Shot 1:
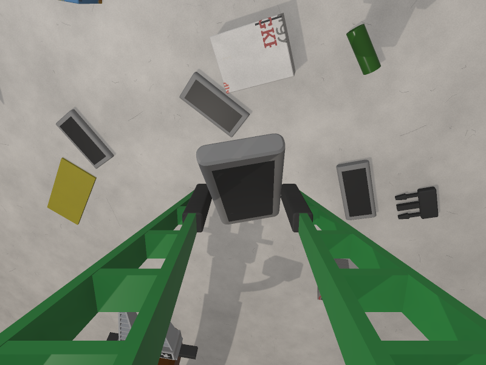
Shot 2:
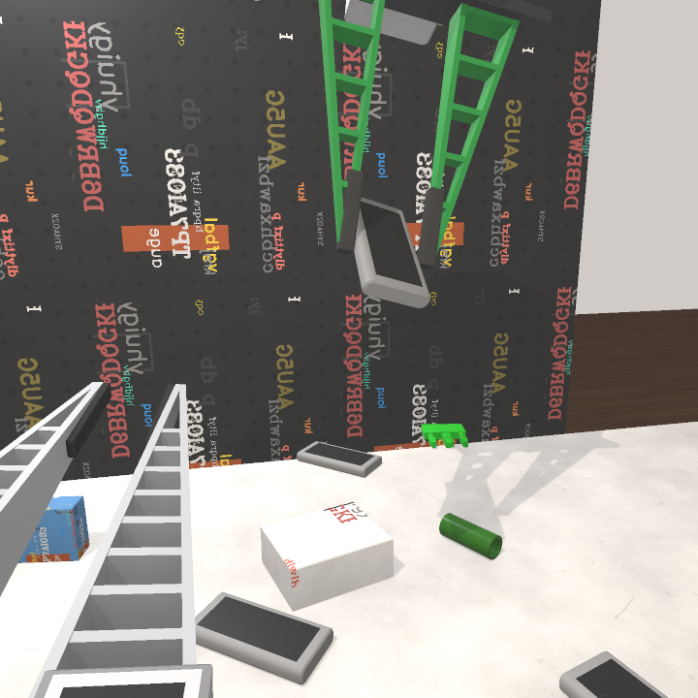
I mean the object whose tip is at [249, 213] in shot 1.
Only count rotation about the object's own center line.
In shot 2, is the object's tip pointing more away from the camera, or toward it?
toward
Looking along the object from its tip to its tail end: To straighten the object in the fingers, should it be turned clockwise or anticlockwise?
anticlockwise
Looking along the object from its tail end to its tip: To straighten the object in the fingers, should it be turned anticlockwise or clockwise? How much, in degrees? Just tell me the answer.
clockwise, 8.8°
